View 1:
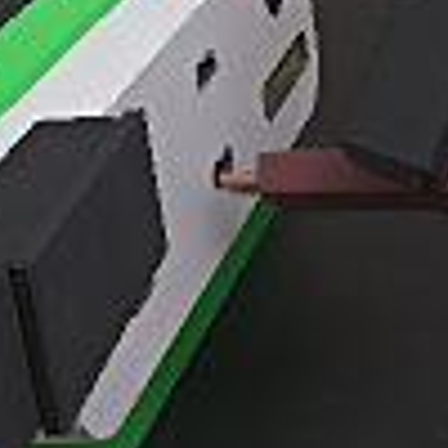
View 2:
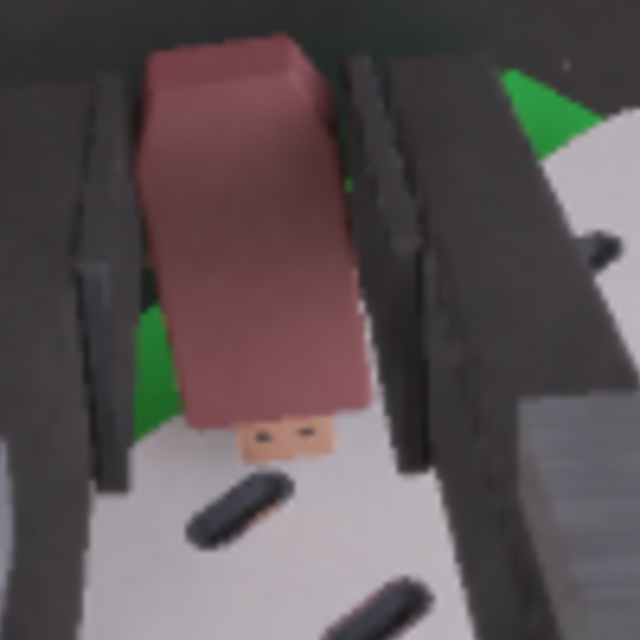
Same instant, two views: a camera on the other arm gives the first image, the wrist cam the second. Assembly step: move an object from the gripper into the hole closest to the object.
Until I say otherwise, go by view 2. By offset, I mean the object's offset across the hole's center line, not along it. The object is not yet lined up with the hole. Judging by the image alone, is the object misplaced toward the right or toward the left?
Toward the right
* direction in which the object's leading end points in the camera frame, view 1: [-0.99, 0.02, 0.14]
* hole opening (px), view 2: (240, 509)
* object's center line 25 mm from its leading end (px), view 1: (383, 180)
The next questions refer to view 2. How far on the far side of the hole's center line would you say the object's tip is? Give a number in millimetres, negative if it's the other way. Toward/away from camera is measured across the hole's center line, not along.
3.2
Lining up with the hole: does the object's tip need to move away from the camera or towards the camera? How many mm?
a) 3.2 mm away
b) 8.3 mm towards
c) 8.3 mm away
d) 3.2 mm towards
d
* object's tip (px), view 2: (288, 450)
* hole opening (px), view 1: (223, 168)
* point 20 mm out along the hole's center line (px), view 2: (205, 338)
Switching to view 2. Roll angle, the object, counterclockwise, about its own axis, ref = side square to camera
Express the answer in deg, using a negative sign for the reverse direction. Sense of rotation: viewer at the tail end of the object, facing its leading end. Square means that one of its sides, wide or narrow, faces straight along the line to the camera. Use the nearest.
-4
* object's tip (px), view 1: (228, 183)
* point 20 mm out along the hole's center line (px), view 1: (344, 165)
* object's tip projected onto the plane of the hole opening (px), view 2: (292, 471)
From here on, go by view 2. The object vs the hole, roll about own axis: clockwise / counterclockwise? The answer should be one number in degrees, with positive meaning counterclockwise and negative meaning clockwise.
-38
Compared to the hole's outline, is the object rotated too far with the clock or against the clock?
with
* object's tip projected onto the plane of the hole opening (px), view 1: (212, 184)
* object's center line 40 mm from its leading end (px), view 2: (222, 70)
